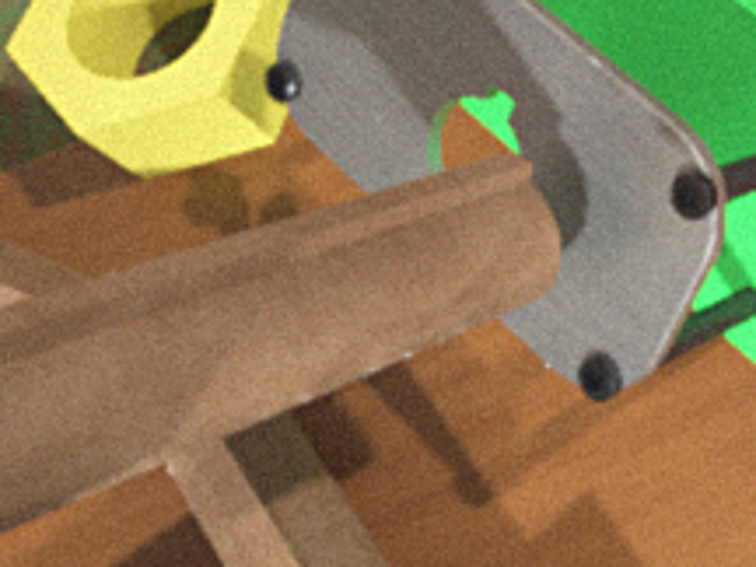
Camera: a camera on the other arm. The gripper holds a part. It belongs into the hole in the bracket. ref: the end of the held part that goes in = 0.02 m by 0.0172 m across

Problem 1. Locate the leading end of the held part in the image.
(510, 238)
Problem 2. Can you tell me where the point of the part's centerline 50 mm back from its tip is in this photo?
(138, 379)
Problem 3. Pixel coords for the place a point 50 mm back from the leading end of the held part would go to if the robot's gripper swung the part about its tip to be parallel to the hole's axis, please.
(149, 361)
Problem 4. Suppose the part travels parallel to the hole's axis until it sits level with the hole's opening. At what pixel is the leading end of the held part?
(557, 222)
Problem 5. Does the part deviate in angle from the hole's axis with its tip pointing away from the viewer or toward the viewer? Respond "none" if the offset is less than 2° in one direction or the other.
Toward
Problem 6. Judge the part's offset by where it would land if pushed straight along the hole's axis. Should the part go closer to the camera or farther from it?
Farther
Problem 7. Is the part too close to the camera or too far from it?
Too close
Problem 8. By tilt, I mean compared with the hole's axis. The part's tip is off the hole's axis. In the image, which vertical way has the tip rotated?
Up
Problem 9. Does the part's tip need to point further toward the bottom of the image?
Yes
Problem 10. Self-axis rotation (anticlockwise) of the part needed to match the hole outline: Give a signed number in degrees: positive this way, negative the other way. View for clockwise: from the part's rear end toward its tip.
-18
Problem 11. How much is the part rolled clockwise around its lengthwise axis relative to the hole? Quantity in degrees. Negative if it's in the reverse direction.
-18
